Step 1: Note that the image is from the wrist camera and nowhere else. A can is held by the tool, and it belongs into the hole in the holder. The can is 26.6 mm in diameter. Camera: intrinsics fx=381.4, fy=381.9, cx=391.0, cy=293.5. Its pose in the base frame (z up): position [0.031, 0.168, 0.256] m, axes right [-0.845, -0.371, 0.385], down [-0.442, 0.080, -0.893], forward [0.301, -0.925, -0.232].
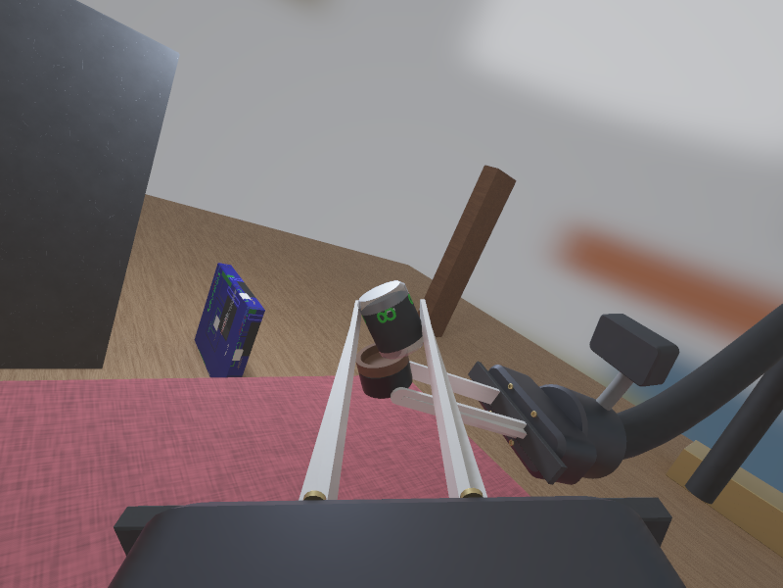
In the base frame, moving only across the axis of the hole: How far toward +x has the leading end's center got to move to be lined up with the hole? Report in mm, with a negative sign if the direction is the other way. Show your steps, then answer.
Move to the right ≈ -14.7 mm, along [-0.73, -0.41, 0.55]
Move away from the viewer ≈ 50.2 mm, along [0.51, -0.86, 0.04]
x: -14.7 × -0.73 + 50.2 × 0.51 = 36.3 mm
Final answer: 36.3
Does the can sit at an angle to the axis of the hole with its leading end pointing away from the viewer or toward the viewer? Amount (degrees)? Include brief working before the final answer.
If it were straight, the can would be seen about 62° from end-on
It's seen about 68° from end-on
Its tail end leans 68 - 62 = 6° away from the viewer, so its leading end points toward the viewer
Final answer: toward, 6°
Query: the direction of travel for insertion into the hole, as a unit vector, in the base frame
[-0.46, -0.31, -0.83]
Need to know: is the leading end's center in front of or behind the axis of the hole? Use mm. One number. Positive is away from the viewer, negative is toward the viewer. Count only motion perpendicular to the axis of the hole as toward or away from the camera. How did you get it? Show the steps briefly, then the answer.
Leading end at (405, 347), hole at (381, 353)
Gap along the axis ≈ 27.9 mm
Pushed straight in, it lands at (413, 391)
Its miss has a component of 43.3 px toward the viewer
Scale that way ≈ 0.86 px/mm
Offset = 43.3 / 0.86 = 50.3 mm
Final answer: -50.3
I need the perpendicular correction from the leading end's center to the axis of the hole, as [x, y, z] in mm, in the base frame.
[36.4, -37.1, -6.1]
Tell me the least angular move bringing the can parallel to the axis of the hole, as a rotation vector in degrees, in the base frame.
[2, -13, 4]
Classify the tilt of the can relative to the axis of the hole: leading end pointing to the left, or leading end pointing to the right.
right
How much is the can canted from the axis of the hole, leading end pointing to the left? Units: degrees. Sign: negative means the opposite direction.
-13
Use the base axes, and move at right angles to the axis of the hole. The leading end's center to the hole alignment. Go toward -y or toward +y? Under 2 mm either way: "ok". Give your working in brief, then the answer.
Move to the right ≈ -14.7 mm, along [-0.73, -0.41, 0.55]
Move away from the viewer ≈ 50.2 mm, along [0.51, -0.86, 0.04]
y: -14.7 × -0.41 + 50.2 × -0.86 = -37.1 mm
Final answer: -y
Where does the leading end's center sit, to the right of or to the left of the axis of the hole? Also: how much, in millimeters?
right, 14.7 mm
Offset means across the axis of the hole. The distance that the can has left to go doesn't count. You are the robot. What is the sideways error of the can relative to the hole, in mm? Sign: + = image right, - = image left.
+14.7 mm
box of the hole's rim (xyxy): [360, 343, 401, 364]
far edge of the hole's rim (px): (379, 344)
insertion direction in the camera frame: [0.18, 0.92, 0.34]
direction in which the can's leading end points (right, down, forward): [0.40, 0.88, 0.25]
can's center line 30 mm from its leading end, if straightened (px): (395, 295)
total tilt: 14°
